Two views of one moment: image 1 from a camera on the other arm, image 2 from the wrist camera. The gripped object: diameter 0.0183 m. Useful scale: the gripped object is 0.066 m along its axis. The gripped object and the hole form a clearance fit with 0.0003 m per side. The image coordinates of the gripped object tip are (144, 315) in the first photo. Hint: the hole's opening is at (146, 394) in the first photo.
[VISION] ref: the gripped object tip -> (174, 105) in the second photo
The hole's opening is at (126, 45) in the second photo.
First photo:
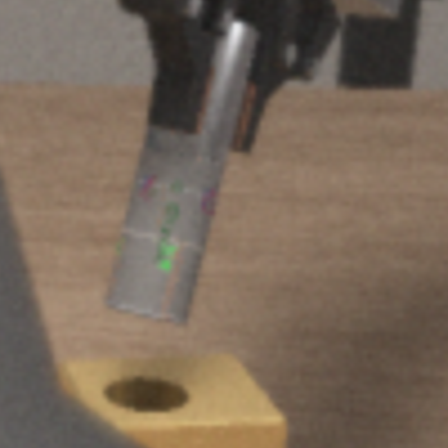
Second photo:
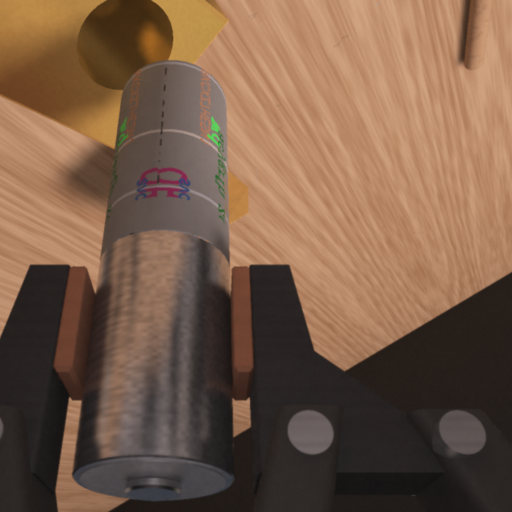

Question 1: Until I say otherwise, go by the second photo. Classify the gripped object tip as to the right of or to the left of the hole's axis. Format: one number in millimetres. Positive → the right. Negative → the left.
2.6
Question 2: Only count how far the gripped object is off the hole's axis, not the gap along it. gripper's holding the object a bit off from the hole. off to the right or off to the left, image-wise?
to the right
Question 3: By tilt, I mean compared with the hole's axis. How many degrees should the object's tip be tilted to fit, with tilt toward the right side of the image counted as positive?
-20°
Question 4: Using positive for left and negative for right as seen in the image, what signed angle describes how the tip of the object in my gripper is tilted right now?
-20°
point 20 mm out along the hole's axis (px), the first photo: (151, 311)
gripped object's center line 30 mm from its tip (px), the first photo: (177, 181)
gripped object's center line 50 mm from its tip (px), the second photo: (160, 363)
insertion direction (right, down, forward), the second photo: [-0.36, -0.79, 0.49]
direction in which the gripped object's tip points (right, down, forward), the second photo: [0.00, -0.85, 0.53]
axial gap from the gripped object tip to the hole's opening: 20.0 mm
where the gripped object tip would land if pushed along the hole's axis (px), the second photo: (140, 42)
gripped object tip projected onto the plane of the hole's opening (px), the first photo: (140, 398)
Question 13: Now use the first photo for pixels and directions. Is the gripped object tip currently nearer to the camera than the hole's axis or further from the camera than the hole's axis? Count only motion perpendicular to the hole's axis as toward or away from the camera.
nearer
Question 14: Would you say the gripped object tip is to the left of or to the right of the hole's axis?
left
